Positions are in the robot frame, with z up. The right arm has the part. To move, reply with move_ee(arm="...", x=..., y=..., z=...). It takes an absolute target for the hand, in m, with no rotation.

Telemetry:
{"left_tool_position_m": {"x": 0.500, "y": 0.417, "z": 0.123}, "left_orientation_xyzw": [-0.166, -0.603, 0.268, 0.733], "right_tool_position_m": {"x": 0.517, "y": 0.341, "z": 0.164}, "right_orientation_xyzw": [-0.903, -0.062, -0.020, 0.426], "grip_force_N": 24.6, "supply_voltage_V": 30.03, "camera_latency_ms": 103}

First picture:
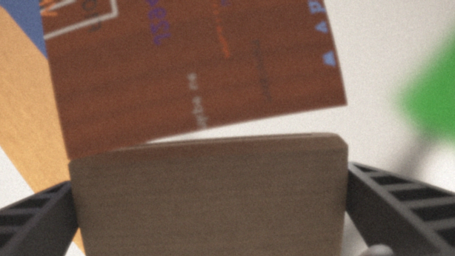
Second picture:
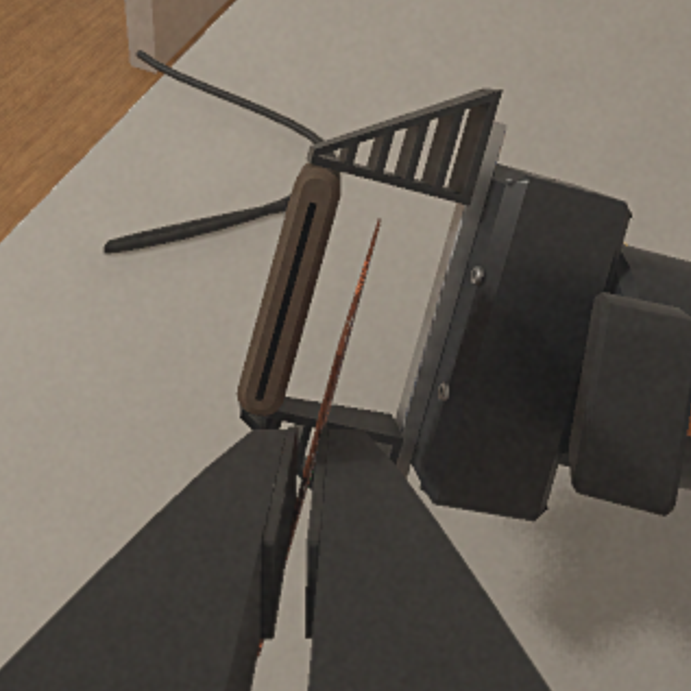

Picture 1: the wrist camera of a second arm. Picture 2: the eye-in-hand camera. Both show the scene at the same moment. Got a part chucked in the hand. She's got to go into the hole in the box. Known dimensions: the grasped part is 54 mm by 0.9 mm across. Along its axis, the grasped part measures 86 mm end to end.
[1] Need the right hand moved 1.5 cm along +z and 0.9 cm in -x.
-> move_ee(arm="right", x=0.508, y=0.341, z=0.179)
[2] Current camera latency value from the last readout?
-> 103 ms
